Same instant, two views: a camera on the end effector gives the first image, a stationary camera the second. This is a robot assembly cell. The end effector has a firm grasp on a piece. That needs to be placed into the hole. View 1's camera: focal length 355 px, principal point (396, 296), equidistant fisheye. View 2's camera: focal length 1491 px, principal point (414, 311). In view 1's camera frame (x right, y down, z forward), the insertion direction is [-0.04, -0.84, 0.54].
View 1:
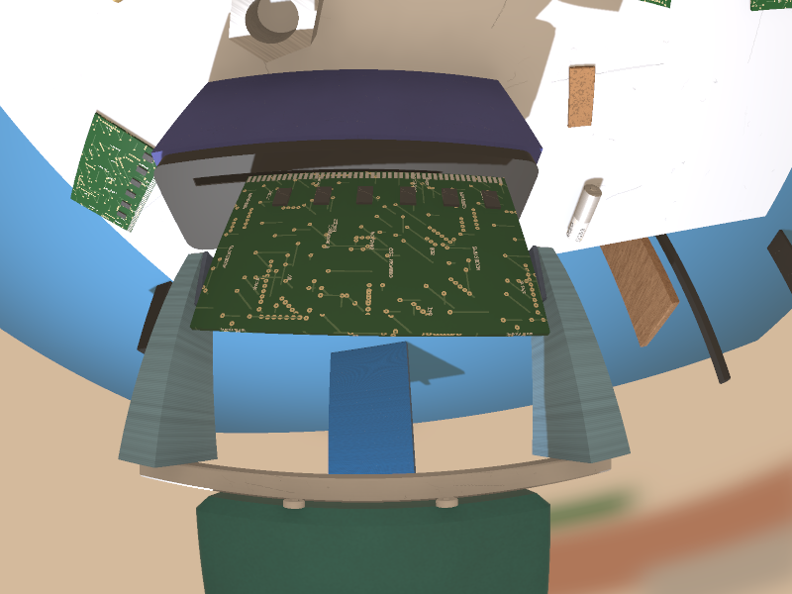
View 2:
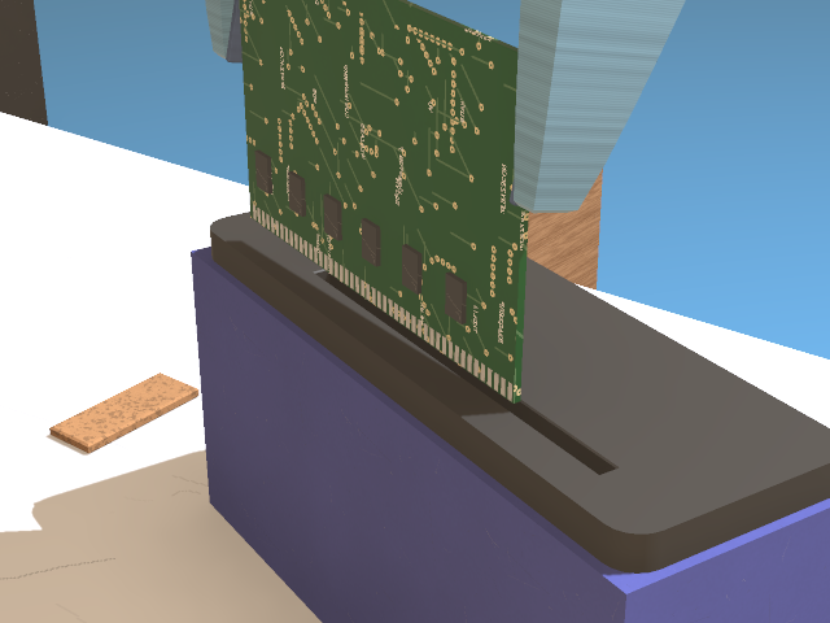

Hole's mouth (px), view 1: (311, 174)
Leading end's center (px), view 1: (374, 173)
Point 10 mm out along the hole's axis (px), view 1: (308, 191)
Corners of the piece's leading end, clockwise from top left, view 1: (254, 175), (497, 176), (497, 180), (255, 178)
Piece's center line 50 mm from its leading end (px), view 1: (366, 286)
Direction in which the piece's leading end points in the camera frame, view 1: [0.00, -0.83, 0.56]
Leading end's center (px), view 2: (370, 299)
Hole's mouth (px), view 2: (446, 357)
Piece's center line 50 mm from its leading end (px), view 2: (367, 61)
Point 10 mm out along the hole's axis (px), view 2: (447, 310)
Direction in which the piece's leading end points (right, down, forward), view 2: [0.00, 0.88, 0.48]
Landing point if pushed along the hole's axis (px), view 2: (370, 316)
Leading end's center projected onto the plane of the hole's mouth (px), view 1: (374, 167)
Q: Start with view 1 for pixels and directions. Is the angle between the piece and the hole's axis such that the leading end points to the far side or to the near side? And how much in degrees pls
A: Far side, 1°
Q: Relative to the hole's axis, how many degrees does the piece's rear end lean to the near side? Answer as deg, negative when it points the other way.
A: 1
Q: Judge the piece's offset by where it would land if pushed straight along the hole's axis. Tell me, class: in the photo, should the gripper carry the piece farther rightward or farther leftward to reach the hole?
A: It should carry it farther leftward.
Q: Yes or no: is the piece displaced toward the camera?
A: Yes
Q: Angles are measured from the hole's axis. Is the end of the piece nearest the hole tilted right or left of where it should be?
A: right
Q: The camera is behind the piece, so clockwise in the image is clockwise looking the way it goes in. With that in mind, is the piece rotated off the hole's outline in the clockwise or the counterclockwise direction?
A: It's rotated off in the counterclockwise direction.
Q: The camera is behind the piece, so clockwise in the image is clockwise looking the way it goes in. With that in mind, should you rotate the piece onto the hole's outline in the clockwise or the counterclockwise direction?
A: Rotate it in the clockwise direction.
